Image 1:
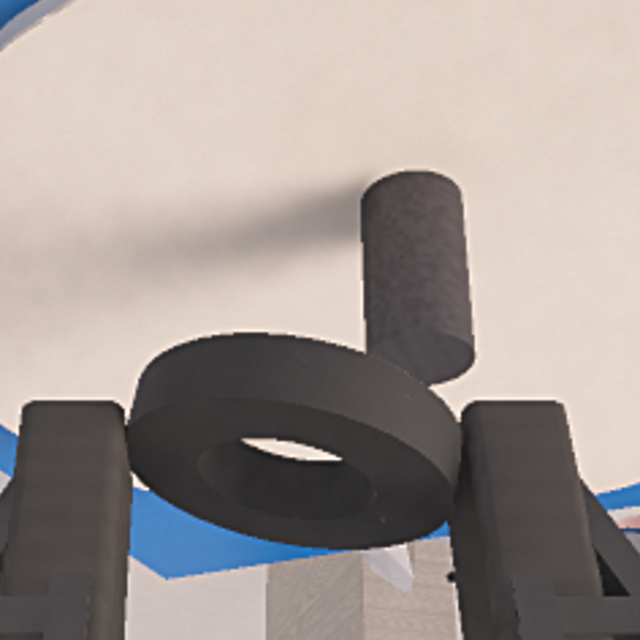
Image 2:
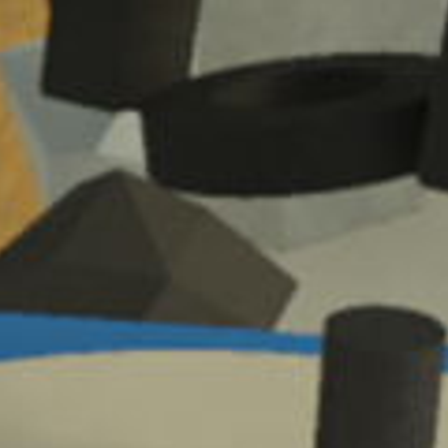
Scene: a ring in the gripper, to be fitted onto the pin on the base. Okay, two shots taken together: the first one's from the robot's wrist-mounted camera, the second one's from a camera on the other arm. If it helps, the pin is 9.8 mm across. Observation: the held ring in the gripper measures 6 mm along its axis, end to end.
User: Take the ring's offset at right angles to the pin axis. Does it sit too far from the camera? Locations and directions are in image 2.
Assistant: Yes.

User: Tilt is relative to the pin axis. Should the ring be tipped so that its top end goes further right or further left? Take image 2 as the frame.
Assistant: right

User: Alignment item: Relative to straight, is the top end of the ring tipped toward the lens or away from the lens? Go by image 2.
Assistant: The top end is tipped 4.0° away from the lens.

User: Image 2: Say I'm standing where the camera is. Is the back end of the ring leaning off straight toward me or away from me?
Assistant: Away

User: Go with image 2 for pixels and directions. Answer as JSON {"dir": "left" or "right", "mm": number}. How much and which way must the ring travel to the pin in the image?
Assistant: {"dir": "right", "mm": 7.3}

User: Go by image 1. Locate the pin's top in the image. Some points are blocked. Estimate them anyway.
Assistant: (420, 360)

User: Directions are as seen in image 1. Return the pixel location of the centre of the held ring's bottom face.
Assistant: (297, 419)

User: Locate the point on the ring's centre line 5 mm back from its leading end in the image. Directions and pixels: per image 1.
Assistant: (286, 475)

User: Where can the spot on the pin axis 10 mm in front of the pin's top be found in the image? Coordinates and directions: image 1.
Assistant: (426, 461)

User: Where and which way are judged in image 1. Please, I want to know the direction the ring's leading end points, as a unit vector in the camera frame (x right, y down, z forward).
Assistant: [0.20, -0.88, 0.43]

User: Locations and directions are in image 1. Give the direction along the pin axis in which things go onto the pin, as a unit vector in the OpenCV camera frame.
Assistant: [0.02, -0.89, 0.45]

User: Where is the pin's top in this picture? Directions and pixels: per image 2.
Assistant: (385, 327)

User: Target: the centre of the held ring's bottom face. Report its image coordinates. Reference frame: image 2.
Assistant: (308, 156)

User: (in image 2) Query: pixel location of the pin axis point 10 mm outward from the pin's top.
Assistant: (396, 206)

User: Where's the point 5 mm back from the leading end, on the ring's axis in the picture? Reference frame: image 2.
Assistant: (302, 94)

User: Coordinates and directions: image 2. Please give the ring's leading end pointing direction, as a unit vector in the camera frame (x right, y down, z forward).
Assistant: [0.12, 0.92, 0.38]

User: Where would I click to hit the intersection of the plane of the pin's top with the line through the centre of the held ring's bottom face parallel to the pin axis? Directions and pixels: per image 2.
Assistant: (299, 271)

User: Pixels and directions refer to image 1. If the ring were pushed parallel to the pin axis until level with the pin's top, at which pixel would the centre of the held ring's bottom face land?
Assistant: (297, 315)
